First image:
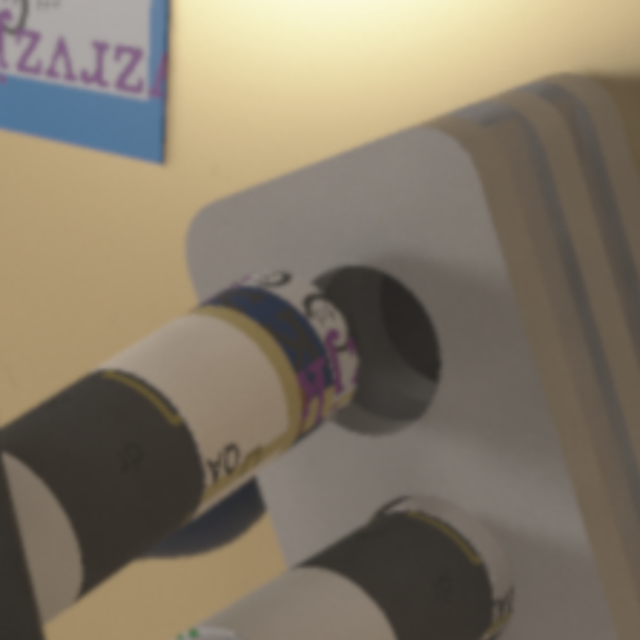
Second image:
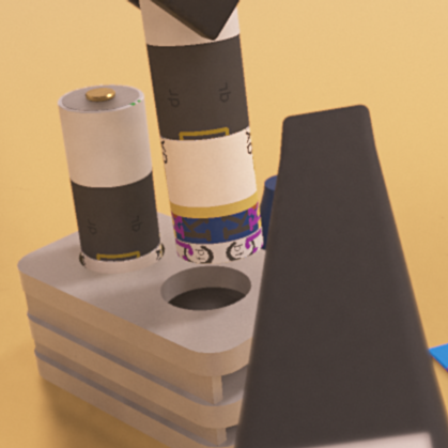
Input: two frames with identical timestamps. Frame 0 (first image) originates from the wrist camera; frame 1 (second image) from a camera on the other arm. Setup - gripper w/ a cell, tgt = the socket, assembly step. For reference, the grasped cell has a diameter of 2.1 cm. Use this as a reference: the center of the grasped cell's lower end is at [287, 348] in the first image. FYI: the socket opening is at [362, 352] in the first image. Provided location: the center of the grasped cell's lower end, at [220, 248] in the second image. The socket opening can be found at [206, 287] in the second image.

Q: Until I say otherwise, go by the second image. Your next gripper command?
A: Tilt the cell's rear end 2.5 degrees to the right and 6.7 degrees toward the viewer, pivoting on its leading end. Move the cell 4.3 mm to the left and 1.9 mm away from the viewer. Then push it straight in.
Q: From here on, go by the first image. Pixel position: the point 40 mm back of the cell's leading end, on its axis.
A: [74, 490]
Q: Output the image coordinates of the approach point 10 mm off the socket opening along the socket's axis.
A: [315, 375]
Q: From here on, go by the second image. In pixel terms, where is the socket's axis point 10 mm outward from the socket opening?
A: [202, 251]
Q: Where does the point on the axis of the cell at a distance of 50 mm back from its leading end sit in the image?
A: [193, 39]
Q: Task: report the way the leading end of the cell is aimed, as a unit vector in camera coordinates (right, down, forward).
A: [0.09, 0.91, 0.41]
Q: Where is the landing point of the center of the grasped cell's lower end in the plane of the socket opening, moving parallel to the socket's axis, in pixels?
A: [223, 289]
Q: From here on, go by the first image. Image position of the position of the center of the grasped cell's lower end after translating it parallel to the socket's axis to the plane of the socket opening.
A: [341, 322]
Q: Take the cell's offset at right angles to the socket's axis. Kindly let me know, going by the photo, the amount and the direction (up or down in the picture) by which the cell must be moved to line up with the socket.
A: Down, 4.6 mm
